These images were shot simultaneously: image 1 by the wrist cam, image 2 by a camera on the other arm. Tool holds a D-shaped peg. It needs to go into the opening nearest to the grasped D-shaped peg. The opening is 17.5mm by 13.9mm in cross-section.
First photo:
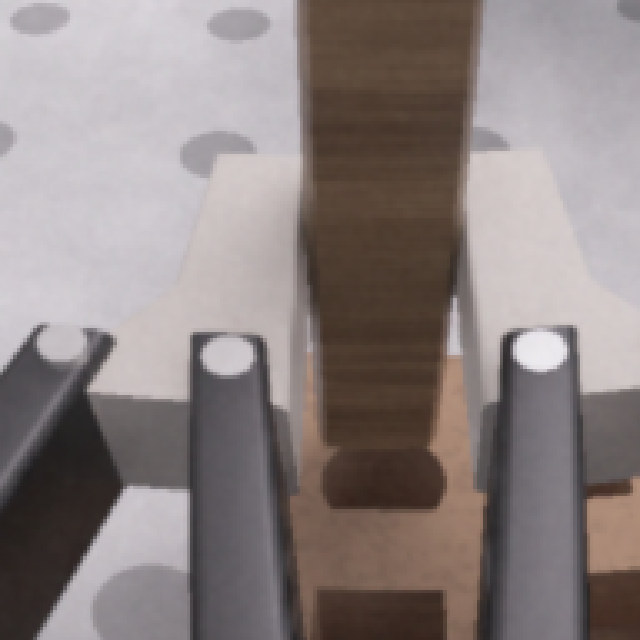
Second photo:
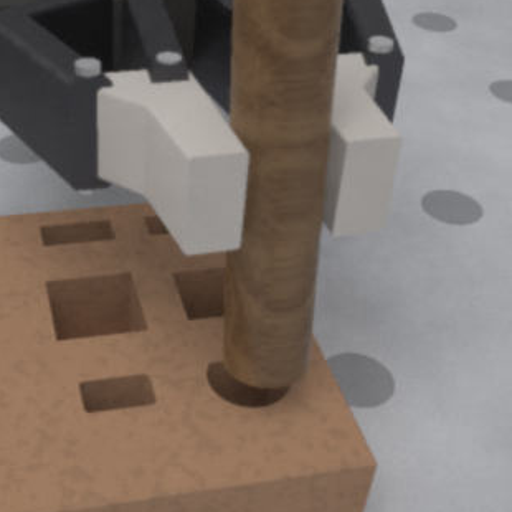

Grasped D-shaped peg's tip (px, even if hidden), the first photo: (377, 422)
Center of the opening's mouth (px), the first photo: (383, 481)
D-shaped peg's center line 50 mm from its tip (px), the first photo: (383, 208)
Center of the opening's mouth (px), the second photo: (248, 376)
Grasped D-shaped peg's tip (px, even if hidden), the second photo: (265, 364)
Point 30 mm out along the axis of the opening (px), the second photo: (265, 262)
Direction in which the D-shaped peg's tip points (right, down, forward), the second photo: [0.02, 0.84, 0.54]
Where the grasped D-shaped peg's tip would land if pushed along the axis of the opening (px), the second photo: (260, 393)
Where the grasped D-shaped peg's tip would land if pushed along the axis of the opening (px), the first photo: (377, 453)
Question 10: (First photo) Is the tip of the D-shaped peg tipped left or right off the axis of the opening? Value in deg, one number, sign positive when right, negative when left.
-1
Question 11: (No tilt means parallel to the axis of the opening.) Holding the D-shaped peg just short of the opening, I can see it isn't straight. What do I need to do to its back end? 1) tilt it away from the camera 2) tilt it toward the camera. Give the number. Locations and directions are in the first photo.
1
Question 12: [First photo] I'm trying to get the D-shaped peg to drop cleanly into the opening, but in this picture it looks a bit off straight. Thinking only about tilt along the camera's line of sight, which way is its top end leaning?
Toward the camera
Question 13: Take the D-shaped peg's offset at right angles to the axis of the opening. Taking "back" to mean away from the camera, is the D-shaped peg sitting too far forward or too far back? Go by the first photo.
too far back
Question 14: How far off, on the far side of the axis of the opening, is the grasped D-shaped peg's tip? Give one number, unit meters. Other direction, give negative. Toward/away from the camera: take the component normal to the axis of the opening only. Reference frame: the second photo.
-0.0044
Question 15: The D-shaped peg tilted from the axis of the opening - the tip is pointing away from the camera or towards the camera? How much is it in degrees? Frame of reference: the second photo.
Towards, 6°
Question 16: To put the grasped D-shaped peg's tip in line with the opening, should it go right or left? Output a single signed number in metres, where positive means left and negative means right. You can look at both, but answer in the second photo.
+0.0030
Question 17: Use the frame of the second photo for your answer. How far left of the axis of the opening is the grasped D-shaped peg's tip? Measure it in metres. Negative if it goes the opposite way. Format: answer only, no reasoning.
-0.0030
